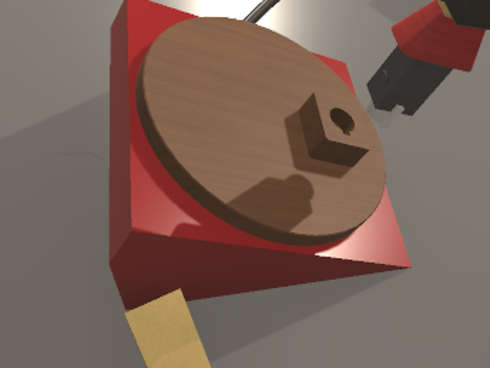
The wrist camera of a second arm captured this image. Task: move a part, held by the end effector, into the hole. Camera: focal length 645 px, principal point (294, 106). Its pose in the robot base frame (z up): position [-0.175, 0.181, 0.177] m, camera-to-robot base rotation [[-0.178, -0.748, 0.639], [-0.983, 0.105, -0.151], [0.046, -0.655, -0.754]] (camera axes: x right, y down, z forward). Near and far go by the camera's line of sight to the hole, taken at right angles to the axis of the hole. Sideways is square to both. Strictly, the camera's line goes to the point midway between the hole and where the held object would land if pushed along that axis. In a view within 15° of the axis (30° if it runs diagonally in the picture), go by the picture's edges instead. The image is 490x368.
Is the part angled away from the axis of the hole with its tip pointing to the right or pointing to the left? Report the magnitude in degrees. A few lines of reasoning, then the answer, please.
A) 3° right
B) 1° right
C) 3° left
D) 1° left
Tip at (378, 113)
30 mm back along its center line: (439, 39)
If it were straight, that would be at (445, 42)
The difference has a component of 6.0 px to the left
At about 3.84 px/mm, that's 6.0 / 3.84 = 1.6 mm
Its rear end leans asin(1.6 / 30) = 3° that way, so its tip points to the right
Answer: A
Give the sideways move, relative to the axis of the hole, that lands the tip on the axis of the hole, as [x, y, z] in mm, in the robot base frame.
[7.6, 1.6, 0.9]
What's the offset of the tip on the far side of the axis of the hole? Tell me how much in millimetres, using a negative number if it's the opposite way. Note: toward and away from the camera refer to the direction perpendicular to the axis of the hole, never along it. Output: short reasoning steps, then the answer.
Tip at (378, 113), hole at (342, 119)
Gap along the axis ≈ 13.1 mm
Pushed straight in, it lands at (352, 140)
Its miss has a component of 8.0 px nearer to the camera
Scale that way ≈ 1.87 px/mm
Offset = 8.0 / 1.87 = 4.3 mm
Answer: -4.3
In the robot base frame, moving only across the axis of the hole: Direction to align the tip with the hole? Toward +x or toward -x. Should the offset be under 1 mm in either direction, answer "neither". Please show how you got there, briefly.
Move to the right ≈ -6.6 mm, along [-0.69, -0.64, -0.35]
Move further from the camera ≈ 4.3 mm, along [0.72, -0.61, -0.33]
x: -6.6 × -0.69 + 4.3 × 0.72 = 7.6 mm
Answer: +x
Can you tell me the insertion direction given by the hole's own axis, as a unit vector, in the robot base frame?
[0.00, 0.48, -0.88]
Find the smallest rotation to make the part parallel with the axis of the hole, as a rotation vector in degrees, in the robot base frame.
[4, 0, 0]
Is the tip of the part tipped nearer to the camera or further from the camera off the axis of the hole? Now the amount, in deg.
2° further
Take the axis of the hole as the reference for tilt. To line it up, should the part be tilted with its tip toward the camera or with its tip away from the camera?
Tilt it 2° with its tip toward the camera.
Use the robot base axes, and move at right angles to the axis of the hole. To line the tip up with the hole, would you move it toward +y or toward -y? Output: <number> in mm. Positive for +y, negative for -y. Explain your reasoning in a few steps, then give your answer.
Move to the right ≈ -6.6 mm, along [-0.69, -0.64, -0.35]
Move further from the camera ≈ 4.3 mm, along [0.72, -0.61, -0.33]
y: -6.6 × -0.64 + 4.3 × -0.61 = 1.6 mm
Answer: 1.6
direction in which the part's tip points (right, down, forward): [-0.45, 0.64, 0.62]
